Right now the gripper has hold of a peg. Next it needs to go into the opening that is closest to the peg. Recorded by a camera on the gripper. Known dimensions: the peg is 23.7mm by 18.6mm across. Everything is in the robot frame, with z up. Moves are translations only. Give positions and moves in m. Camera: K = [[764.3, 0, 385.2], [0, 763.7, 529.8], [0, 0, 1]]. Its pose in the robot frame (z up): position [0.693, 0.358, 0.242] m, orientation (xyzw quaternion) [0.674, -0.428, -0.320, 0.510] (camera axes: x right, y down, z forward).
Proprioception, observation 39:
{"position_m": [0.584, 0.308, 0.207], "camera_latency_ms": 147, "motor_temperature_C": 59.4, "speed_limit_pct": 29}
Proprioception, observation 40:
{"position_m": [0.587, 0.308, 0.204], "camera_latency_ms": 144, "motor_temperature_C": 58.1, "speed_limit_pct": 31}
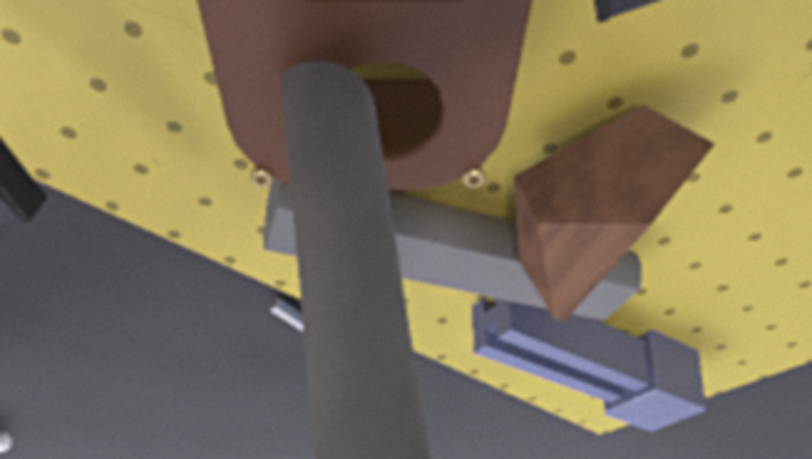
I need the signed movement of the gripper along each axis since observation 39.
[0.003, 0.000, -0.003]
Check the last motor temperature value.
58.1 C
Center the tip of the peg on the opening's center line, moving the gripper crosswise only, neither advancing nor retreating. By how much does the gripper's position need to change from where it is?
[0.004, -0.013, 0.000]
